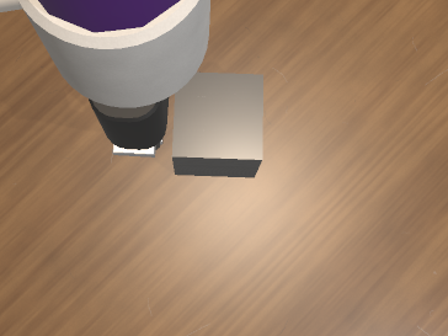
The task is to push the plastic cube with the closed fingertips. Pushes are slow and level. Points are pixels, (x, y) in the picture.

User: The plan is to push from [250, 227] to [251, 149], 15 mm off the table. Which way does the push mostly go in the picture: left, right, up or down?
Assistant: up

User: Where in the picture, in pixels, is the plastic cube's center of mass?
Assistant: [217, 127]

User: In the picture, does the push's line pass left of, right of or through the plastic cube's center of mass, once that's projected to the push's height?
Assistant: Right of it

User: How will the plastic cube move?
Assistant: It slides, and turns counterclockwise by about 35° (seen from above).
